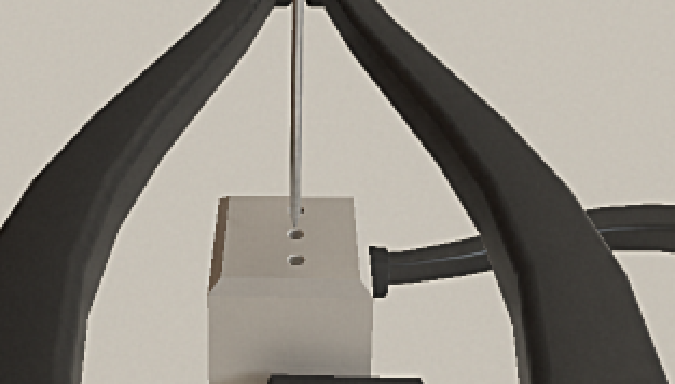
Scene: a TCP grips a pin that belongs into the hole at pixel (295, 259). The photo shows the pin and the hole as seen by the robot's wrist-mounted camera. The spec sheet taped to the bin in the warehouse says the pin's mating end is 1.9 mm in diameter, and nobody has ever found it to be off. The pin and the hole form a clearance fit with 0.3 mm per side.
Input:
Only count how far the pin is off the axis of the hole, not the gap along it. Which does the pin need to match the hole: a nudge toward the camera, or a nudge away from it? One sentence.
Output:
It needs a nudge toward the camera.
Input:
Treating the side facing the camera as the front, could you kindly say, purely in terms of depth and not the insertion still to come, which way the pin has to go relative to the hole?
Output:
Toward the front
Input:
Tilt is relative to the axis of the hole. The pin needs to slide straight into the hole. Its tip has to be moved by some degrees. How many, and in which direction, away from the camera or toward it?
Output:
2.1 degrees, toward the camera.
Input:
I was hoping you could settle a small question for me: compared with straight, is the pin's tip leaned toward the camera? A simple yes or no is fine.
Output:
No
